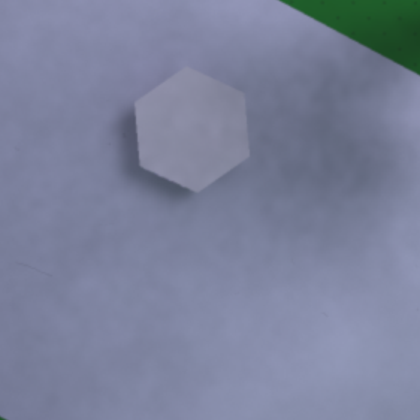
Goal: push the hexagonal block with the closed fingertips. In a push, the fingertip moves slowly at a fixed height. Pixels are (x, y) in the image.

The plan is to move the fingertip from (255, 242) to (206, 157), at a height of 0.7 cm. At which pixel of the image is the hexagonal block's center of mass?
(191, 131)

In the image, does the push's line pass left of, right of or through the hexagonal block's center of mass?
Through it

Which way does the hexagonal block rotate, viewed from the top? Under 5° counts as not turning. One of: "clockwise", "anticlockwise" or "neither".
neither
